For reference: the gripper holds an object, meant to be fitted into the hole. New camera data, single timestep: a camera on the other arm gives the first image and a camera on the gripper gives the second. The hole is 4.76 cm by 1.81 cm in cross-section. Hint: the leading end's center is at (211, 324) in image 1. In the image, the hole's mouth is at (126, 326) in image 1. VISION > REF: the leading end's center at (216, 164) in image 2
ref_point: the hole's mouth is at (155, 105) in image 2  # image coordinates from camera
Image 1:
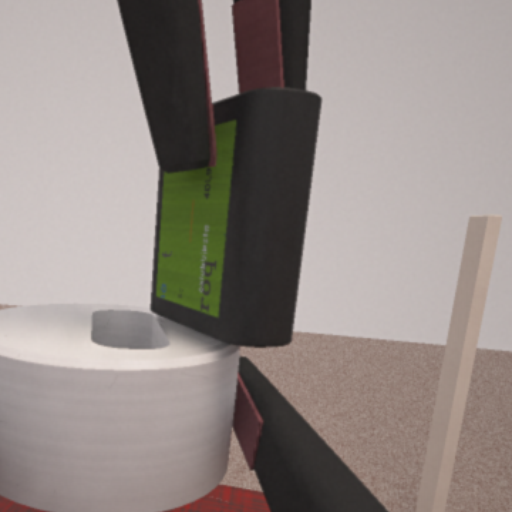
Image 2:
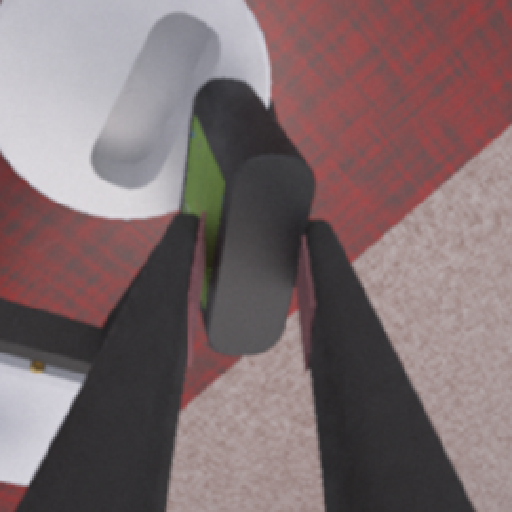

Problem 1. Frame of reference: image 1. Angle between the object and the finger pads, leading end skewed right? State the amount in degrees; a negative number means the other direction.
-13
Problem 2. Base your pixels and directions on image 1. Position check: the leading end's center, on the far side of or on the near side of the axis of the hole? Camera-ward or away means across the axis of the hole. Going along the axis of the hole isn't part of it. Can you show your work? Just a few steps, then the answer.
Image 1: leading end at (211, 324), hole at (126, 326)
Image 2: leading end at (216, 164), hole at (155, 105)
Let g be the gap along the axis, d the offset away from image 1's camera, and s the offset to the right in image 1
s ≈ 21.5 mm
In image 1 it looks 1.5 mm out along the axis: 0.98 g + 0.2 d - 0.02 s = 1.5
In image 2 it looks 11.1 mm across the axis (right is positive): 0.77 d + 0.64 s = 11.1
Solving: g = 2.7 mm, d = -3.5 mm
Answer: near side
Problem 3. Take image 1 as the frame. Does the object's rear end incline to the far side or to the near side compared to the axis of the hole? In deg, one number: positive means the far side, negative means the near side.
0
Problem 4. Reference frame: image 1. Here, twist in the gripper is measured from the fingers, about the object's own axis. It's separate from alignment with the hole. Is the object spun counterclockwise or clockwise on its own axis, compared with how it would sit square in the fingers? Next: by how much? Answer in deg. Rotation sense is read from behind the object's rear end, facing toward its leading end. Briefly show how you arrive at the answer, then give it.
Across its leading end, its midline runs from (184, 325) to (238, 323)
Square in the fingers, that would run from (186, 326) to (236, 323)
So it's rolled about 7° clockwise
Answer: 7° clockwise
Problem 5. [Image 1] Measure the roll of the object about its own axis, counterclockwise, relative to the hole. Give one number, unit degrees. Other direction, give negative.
20
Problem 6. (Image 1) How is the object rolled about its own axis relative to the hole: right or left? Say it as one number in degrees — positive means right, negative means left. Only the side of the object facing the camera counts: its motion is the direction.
20
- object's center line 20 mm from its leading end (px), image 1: (219, 242)
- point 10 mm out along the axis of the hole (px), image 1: (128, 287)
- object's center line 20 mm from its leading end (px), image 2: (231, 198)
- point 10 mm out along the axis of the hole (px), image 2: (159, 119)
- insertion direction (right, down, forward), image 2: [-0.25, -0.45, 0.86]
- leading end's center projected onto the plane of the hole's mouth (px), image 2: (215, 160)
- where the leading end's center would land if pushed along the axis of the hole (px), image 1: (211, 335)
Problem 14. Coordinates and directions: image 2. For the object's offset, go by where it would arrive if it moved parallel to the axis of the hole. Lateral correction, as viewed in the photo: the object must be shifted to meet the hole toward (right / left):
Left
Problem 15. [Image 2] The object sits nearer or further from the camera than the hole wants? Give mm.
Further, 19.6 mm.
